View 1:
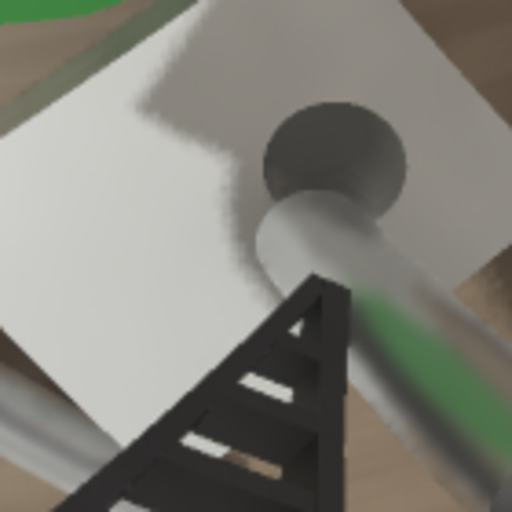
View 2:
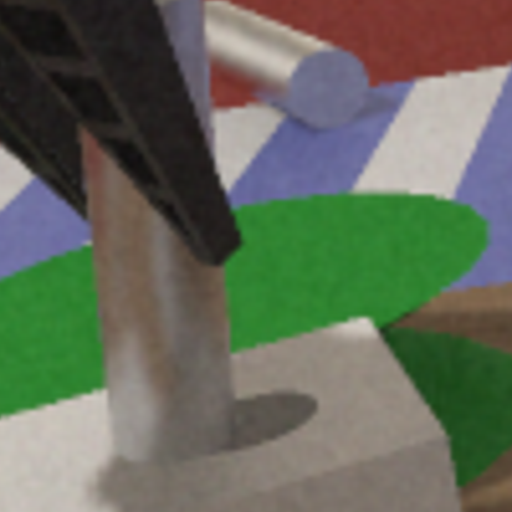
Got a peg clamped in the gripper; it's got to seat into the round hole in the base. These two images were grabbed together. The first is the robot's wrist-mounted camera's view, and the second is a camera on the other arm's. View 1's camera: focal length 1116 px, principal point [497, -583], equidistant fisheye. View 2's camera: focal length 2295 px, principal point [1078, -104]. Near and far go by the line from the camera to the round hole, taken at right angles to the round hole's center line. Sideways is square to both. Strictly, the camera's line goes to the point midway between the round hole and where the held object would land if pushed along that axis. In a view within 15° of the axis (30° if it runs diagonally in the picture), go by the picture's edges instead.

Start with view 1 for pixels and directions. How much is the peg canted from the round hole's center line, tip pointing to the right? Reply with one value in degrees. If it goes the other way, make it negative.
-9
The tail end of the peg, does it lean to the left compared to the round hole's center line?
no
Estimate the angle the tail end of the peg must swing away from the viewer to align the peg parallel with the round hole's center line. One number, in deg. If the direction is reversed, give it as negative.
-11
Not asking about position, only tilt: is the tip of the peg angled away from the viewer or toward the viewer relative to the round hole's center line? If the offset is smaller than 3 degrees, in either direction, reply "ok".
toward
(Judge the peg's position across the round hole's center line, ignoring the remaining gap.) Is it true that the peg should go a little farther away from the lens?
No
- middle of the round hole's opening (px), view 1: [335, 168]
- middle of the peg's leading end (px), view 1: [312, 239]
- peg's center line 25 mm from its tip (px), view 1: [389, 324]
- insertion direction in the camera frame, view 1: [-0.28, 0.38, 0.88]
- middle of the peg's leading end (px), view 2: [174, 430]
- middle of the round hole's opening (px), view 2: [244, 422]
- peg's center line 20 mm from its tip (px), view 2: [162, 294]
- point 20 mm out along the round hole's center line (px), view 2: [214, 281]
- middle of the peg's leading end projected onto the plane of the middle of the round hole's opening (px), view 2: [180, 455]
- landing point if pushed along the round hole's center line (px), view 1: [309, 231]
